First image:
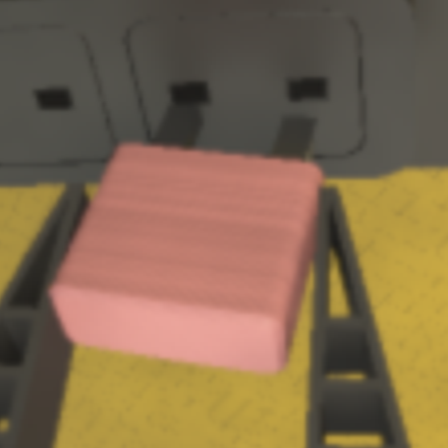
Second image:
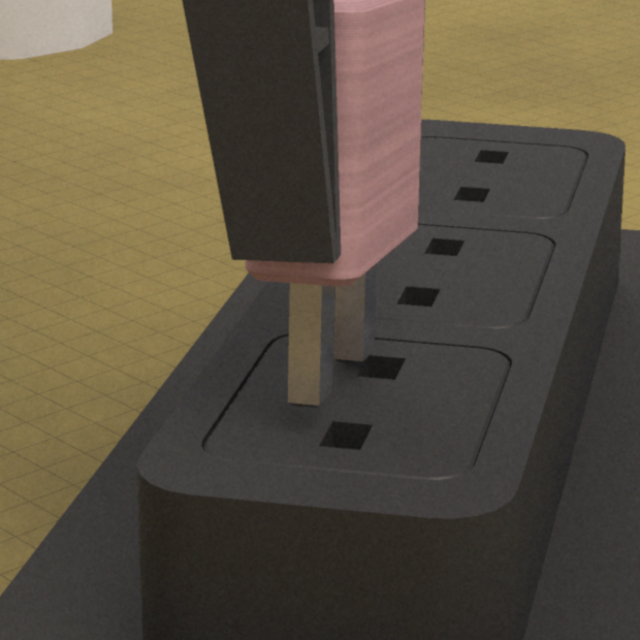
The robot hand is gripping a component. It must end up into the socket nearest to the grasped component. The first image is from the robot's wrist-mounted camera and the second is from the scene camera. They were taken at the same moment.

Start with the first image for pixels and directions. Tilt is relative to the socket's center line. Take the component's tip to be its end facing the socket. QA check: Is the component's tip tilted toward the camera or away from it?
The tip is tilted 3° toward the camera.

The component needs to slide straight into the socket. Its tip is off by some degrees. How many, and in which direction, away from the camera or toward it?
3 degrees, toward the camera.

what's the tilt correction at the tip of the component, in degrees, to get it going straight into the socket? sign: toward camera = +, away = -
-3°

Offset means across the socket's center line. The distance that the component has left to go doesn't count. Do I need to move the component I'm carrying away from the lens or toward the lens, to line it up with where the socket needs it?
I need to move it toward the lens.

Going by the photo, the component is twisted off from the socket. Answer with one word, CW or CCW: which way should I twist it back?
CCW

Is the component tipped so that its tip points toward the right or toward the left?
Its tip points toward the right.
